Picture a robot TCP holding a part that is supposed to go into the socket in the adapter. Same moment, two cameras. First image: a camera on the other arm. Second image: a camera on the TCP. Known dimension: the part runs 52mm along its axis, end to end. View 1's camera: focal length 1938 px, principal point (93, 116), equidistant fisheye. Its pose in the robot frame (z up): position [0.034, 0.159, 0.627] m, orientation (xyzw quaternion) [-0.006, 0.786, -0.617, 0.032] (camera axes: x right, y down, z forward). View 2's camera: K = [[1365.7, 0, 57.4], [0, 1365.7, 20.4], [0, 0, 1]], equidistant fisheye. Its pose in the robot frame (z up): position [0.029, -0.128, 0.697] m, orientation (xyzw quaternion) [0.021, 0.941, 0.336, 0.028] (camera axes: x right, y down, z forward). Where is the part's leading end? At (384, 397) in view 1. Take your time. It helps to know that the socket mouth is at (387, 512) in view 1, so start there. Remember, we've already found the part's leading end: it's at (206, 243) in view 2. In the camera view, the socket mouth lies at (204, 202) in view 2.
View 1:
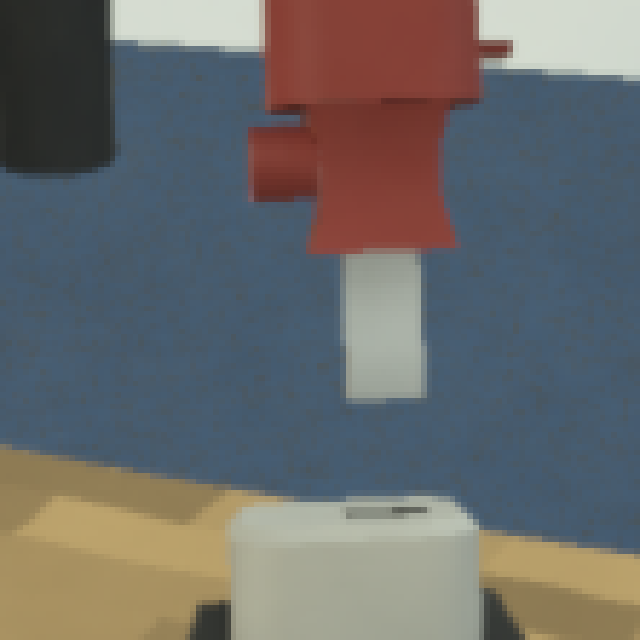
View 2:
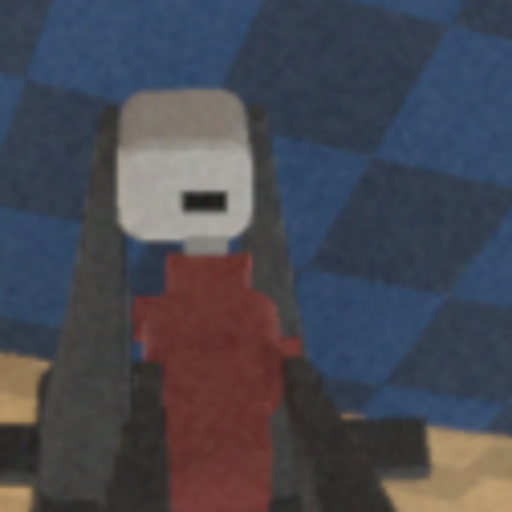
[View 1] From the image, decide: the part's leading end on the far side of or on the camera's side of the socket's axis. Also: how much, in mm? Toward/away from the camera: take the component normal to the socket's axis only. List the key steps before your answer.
View 1: leading end at (384, 397), socket at (387, 512)
View 2: leading end at (206, 243), socket at (204, 202)
Let g be the gap along the axis, d the offset away from view 1's camera, and s the offset to the right in view 1
s ≈ 0.1 mm
In view 1 it looks 9.0 mm out along the axis: 0.99 g + 0.14 d = 9.0
In view 2 it looks 5.9 mm out along the axis: 0.49 g - 0.86 d + 0.13 s = 5.9
Solving: g = 9.3 mm, d = -1.5 mm
So: 1.5 mm to the camera's side

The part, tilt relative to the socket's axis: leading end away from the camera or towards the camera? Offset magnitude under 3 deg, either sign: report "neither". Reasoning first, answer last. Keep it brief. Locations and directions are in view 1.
If it were straight, the part would be seen about 86° from end-on
It's seen about 86° from end-on
Its tail end leans 86 - 86 = 0°
So: neither
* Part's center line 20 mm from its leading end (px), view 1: (374, 143)
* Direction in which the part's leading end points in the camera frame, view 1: [0.04, 1.00, -0.07]
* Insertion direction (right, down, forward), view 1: [0.04, 1.00, -0.07]
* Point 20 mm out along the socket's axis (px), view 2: (208, 274)
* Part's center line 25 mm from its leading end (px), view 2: (211, 345)
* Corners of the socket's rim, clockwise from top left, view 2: (181, 191), (227, 190), (227, 212), (181, 213)
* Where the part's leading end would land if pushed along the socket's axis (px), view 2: (204, 211)
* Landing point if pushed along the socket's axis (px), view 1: (388, 514)
